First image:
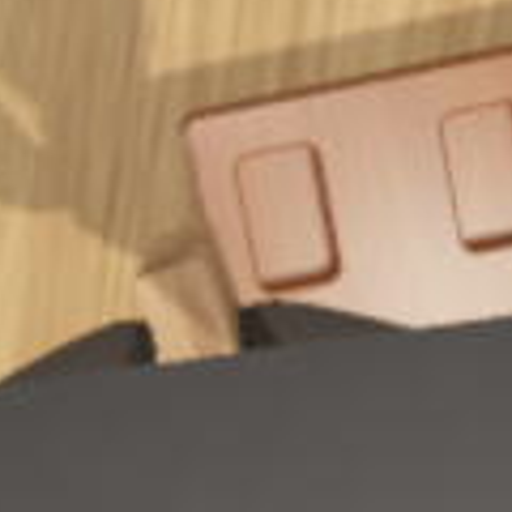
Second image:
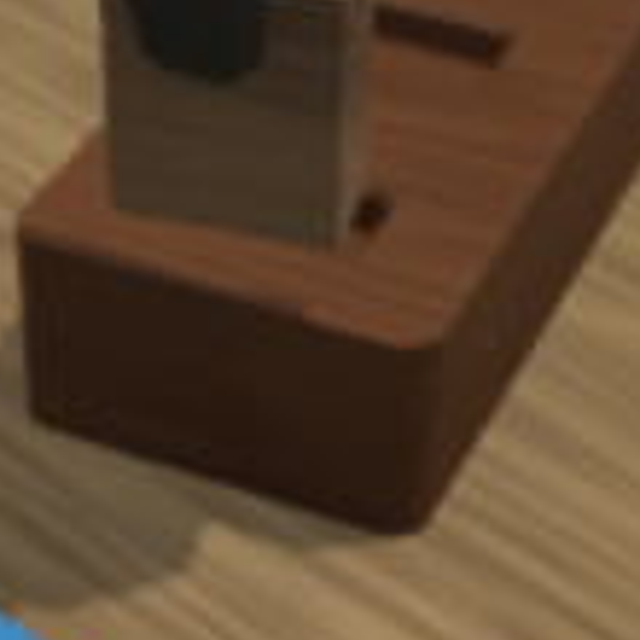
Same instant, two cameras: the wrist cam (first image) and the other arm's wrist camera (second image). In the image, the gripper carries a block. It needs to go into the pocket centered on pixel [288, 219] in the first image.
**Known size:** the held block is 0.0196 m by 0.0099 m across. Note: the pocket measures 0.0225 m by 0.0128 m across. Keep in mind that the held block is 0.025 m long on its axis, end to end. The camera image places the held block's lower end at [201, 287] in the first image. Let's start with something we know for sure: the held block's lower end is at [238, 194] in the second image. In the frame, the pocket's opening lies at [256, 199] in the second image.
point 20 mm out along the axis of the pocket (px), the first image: [301, 242]
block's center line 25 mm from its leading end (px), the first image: [192, 335]
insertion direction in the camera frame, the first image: [0.00, -0.13, 0.99]
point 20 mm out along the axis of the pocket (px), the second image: [259, 12]
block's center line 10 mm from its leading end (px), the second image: [238, 99]
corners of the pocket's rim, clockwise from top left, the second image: [177, 136], [396, 195], [342, 268], [115, 205]
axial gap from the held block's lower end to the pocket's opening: 12.0 mm
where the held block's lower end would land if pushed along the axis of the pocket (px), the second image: [237, 308]
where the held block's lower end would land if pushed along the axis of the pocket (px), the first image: [199, 271]
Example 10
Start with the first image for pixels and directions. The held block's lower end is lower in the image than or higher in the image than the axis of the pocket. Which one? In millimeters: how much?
lower, 8.5 mm
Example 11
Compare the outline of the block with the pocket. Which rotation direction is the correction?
Clockwise
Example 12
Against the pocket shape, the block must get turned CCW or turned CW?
CW
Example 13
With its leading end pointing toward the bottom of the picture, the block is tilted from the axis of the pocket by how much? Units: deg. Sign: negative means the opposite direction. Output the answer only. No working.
-3
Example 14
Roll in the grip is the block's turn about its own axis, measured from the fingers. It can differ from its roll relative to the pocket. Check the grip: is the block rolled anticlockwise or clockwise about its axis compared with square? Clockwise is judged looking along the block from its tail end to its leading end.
anticlockwise
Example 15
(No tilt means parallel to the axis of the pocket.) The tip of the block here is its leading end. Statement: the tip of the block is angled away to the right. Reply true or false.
true
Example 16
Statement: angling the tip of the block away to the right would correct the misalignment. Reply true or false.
false
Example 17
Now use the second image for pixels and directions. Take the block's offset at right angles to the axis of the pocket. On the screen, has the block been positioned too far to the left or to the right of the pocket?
It has been positioned too far to the left.
